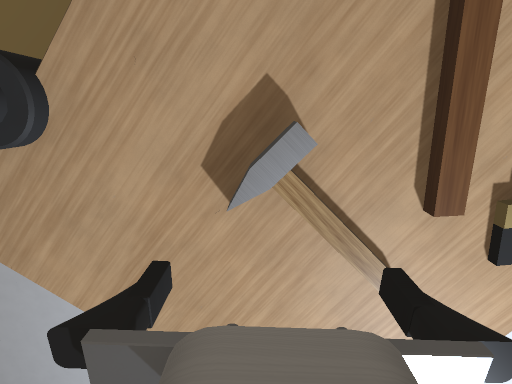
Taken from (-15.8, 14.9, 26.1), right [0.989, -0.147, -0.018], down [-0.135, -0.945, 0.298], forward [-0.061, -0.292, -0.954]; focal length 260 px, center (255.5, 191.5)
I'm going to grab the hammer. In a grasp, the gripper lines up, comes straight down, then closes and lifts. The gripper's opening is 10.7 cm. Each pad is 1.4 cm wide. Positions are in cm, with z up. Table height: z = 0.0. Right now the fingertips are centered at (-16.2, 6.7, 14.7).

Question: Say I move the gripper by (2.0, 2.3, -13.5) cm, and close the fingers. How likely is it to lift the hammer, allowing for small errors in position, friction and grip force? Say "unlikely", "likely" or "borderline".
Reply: likely

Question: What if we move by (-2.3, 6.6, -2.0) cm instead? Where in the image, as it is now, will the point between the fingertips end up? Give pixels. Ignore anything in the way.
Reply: (214, 152)

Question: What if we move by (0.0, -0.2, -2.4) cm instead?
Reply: (274, 256)

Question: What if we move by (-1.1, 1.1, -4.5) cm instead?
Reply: (253, 225)

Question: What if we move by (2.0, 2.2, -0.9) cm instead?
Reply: (308, 226)

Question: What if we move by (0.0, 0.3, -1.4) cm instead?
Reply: (273, 257)

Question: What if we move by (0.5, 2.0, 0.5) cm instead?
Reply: (281, 248)

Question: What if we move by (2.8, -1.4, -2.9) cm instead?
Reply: (319, 262)

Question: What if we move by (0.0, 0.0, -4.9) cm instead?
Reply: (271, 234)
